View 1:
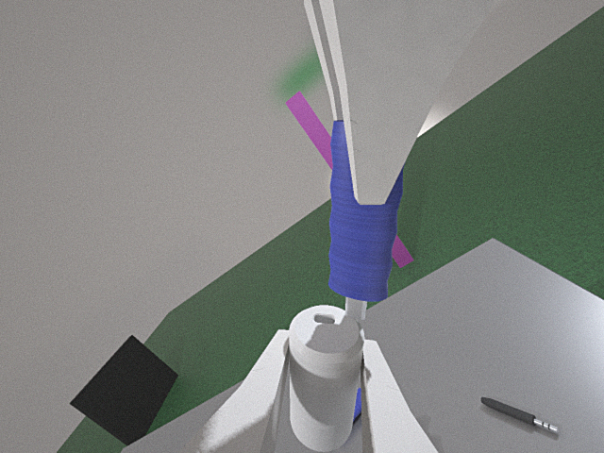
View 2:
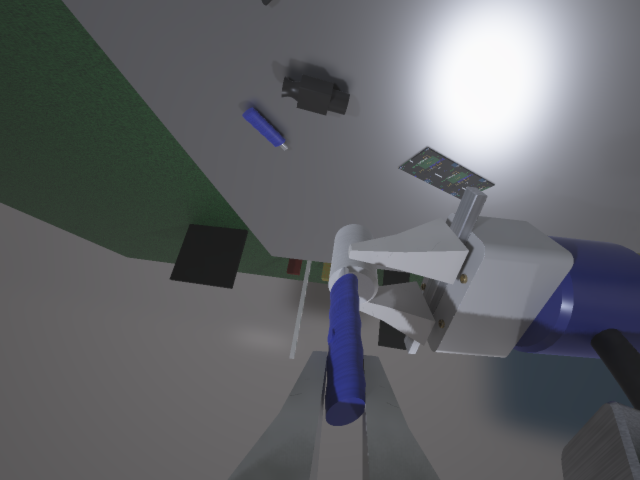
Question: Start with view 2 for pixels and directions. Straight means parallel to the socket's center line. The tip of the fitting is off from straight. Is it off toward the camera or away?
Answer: toward

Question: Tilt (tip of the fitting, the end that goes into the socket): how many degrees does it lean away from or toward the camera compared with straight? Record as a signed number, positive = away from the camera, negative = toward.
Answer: -2.5°

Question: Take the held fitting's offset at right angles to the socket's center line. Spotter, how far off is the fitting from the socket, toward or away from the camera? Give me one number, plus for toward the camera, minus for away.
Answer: +12 mm

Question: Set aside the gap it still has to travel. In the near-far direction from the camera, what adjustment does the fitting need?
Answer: Move it farther from the camera.

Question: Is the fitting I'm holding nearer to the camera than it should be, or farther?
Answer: It's nearer than it should be.

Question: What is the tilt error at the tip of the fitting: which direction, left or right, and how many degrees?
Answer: Left, 3.0°

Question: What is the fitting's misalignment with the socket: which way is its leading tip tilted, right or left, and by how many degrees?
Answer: Left, 3.0 degrees

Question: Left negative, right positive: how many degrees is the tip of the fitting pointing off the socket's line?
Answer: -3.0°

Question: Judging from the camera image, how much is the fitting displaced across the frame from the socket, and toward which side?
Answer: 2 mm toward the left

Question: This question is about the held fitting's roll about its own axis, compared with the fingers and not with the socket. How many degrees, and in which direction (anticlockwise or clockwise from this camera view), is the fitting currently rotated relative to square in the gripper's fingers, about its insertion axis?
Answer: 23.2°, clockwise

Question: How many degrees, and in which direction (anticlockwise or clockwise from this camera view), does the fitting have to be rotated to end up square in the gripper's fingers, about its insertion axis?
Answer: 23.2°, anticlockwise

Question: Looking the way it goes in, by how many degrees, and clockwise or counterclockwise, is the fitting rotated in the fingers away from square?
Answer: It's rotated 23.2° clockwise away from square.

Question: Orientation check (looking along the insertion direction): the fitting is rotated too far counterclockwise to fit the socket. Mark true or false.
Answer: False
